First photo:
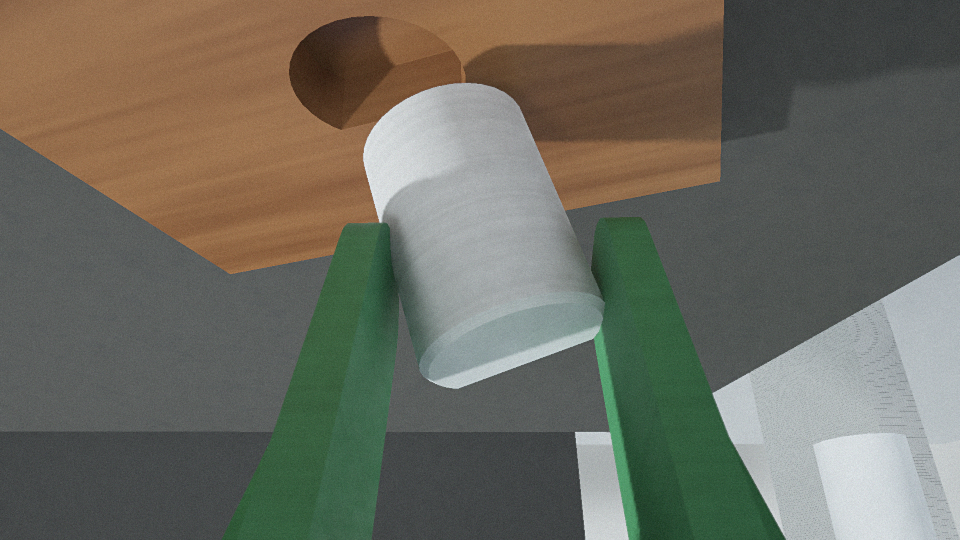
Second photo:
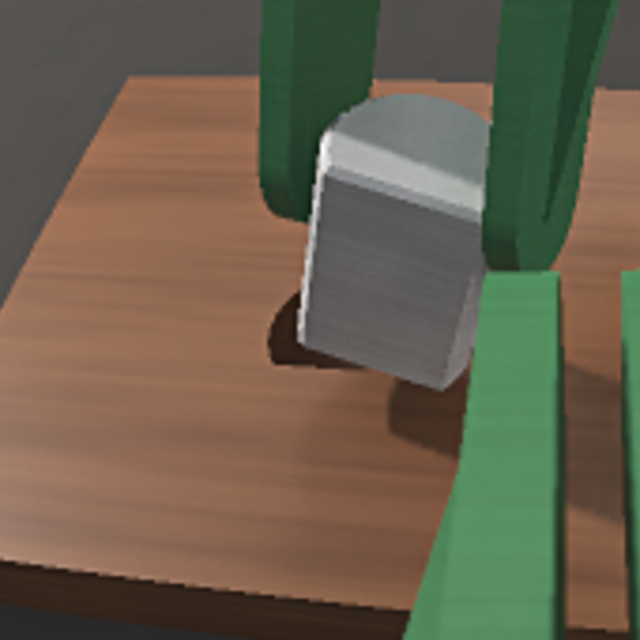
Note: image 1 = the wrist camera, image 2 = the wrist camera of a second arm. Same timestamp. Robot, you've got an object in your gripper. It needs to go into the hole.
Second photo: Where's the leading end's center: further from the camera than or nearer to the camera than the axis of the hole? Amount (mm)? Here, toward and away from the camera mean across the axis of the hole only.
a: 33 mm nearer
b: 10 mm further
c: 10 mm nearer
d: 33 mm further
c
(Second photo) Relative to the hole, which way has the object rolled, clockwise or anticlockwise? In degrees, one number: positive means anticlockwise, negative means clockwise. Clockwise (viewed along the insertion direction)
-5
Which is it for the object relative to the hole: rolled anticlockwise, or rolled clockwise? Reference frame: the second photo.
clockwise
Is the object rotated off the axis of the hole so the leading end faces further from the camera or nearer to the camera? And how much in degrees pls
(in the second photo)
further, 7°
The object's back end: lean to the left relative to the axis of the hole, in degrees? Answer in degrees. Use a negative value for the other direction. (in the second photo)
-14
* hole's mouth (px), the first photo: (379, 84)
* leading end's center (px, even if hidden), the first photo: (443, 141)
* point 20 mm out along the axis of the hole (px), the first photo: (375, 187)
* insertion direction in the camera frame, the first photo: [-0.03, -0.90, 0.43]
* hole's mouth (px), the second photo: (352, 331)
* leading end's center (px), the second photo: (385, 335)
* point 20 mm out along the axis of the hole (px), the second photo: (333, 242)
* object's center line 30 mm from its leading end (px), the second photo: (412, 200)
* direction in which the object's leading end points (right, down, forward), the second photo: [-0.22, 0.59, 0.77]
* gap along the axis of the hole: 8 mm
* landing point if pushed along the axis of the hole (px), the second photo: (391, 370)
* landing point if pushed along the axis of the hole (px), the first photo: (443, 102)
